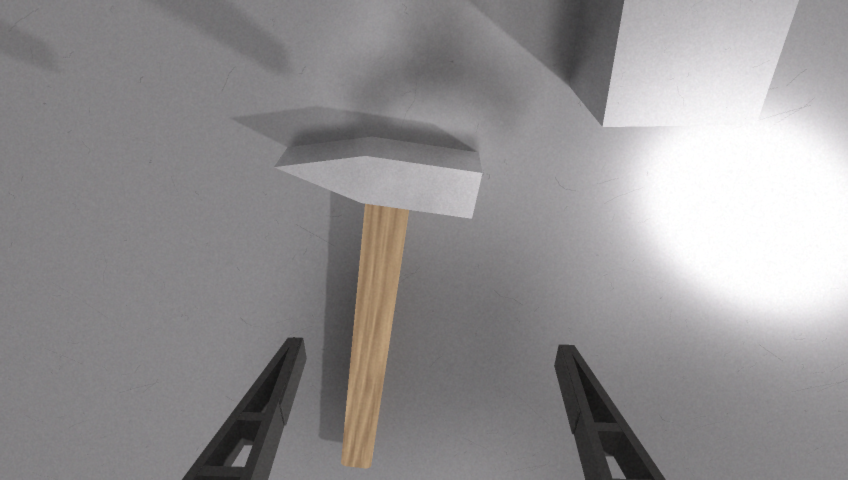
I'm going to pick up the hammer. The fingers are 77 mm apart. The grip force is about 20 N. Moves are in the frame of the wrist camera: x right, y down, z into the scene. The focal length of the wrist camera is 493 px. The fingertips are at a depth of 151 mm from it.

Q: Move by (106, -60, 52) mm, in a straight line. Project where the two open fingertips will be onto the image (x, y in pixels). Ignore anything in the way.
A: (590, 176) and (779, 180)

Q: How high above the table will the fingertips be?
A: 20 mm

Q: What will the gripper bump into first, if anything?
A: Nothing
